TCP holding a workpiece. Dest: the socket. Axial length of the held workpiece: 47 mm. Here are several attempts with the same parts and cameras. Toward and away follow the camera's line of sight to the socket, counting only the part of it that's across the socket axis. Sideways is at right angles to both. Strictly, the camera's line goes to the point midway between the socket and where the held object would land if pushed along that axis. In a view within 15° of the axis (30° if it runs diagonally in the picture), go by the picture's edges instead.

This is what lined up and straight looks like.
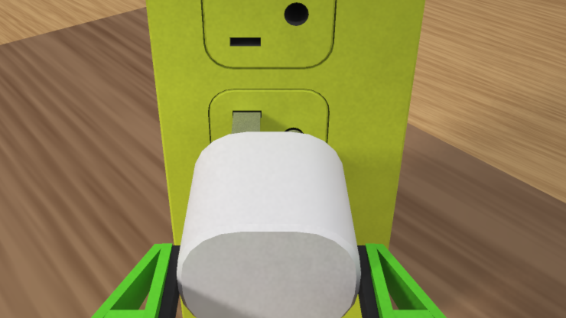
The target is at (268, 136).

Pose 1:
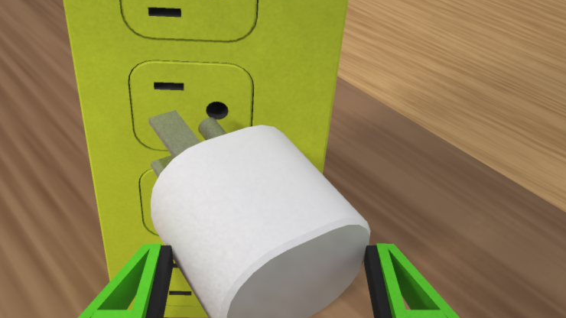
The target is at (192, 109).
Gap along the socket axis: 6.9 mm

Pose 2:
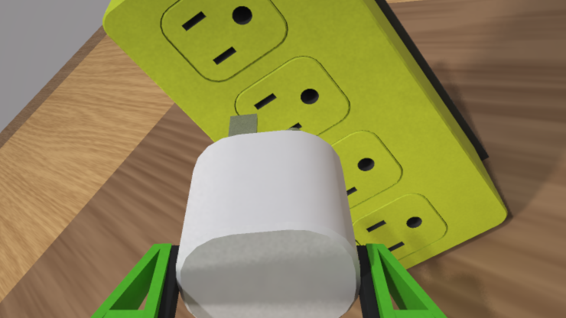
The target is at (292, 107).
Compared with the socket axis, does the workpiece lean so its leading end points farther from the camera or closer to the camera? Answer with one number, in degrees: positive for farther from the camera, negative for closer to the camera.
+3
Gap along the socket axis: 27.1 mm

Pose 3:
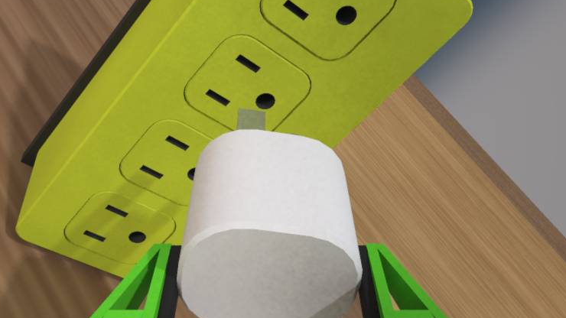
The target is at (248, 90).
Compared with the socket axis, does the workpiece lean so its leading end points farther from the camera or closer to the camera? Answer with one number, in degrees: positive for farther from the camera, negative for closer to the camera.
+6
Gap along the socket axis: 17.3 mm

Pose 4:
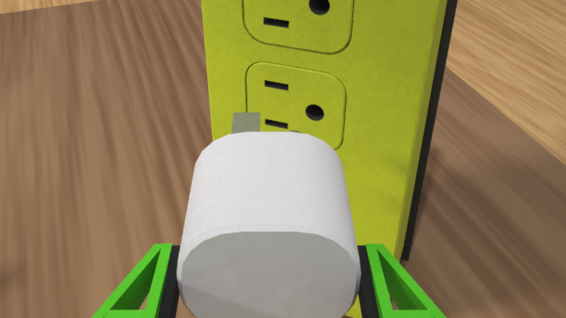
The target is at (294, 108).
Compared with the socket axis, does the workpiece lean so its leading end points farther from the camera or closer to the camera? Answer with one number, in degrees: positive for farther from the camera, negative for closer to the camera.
+12
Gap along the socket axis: 20.7 mm

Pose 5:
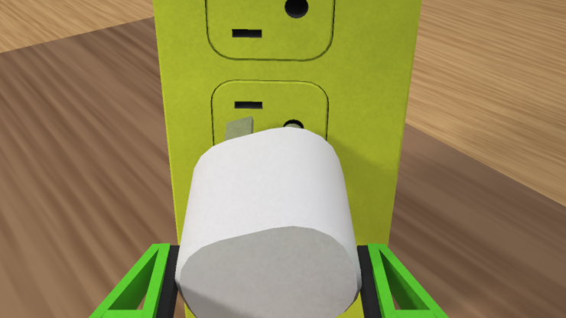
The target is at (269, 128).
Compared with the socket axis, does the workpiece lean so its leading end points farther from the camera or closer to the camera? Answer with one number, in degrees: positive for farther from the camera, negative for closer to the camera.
-1
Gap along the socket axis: 4.2 mm

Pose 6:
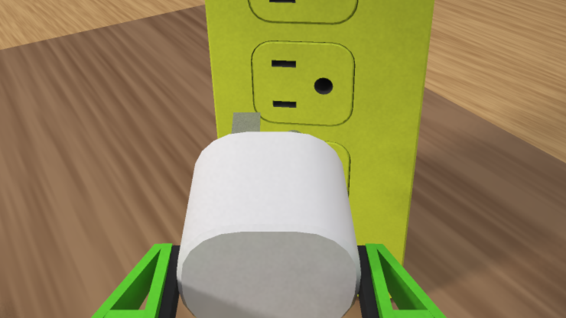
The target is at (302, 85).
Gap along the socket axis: 27.5 mm

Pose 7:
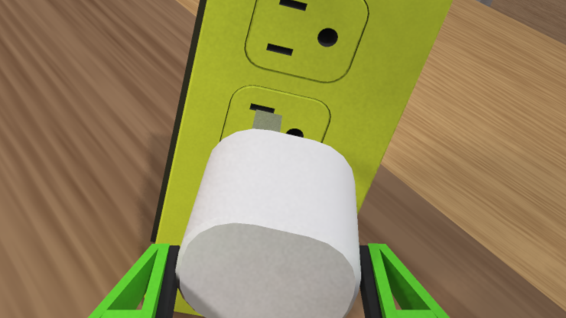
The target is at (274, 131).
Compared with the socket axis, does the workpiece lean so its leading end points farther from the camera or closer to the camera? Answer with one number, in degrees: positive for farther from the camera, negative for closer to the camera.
+2
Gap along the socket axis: 21.1 mm
